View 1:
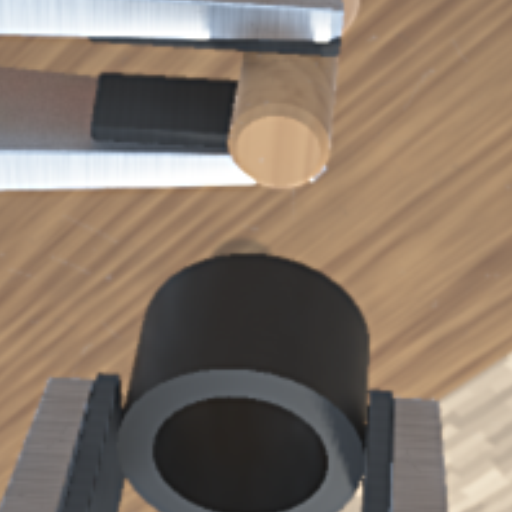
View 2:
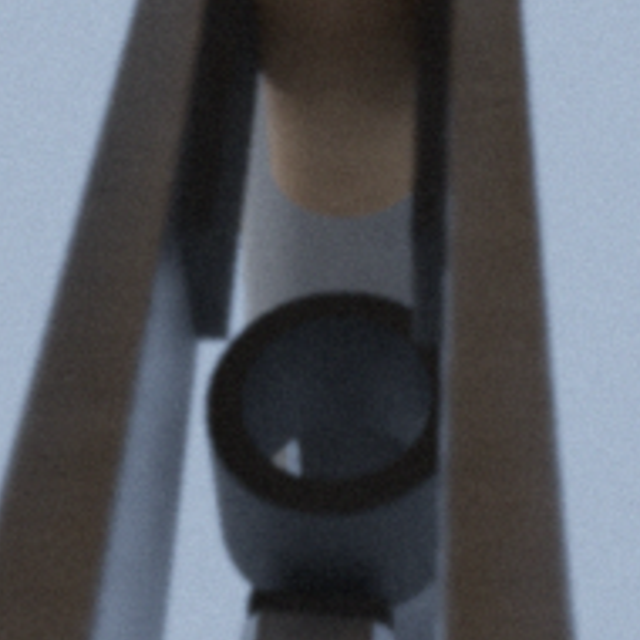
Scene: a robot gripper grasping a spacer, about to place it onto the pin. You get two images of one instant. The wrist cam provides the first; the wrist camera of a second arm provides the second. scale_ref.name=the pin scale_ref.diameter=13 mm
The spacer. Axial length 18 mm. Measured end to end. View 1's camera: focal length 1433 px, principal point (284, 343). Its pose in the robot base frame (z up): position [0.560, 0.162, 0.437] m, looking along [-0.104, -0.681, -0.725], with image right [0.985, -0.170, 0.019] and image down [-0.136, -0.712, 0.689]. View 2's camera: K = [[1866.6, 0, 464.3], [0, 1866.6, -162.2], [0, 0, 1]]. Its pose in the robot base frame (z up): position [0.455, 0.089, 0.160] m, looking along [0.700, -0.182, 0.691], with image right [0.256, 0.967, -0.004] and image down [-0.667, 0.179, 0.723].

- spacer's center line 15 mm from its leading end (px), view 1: (243, 438)
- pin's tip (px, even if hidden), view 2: (348, 166)
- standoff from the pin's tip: 32.5 mm
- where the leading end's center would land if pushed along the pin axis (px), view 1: (279, 167)
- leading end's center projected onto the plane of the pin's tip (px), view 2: (320, 164)
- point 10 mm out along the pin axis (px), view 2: (353, 244)
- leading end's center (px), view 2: (336, 395)
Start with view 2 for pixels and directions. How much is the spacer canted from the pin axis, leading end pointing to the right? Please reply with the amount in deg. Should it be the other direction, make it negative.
0
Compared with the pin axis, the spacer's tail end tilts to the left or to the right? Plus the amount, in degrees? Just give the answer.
0°
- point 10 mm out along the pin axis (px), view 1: (271, 199)
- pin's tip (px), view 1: (278, 151)
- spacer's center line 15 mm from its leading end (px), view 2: (342, 485)
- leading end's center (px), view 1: (256, 339)
